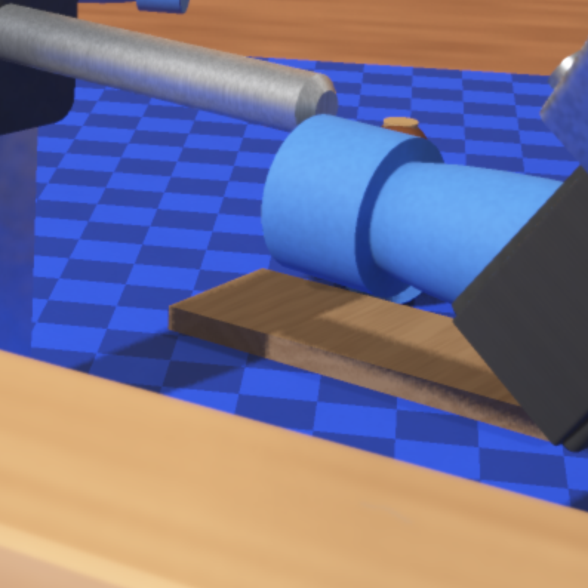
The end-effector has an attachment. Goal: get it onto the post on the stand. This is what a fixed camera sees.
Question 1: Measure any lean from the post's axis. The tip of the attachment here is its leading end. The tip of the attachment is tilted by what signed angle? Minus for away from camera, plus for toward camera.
+2°

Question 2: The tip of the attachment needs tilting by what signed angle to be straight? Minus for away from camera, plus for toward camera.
-2°

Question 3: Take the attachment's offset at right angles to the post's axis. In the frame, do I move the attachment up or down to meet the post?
up

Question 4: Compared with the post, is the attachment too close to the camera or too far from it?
Too close
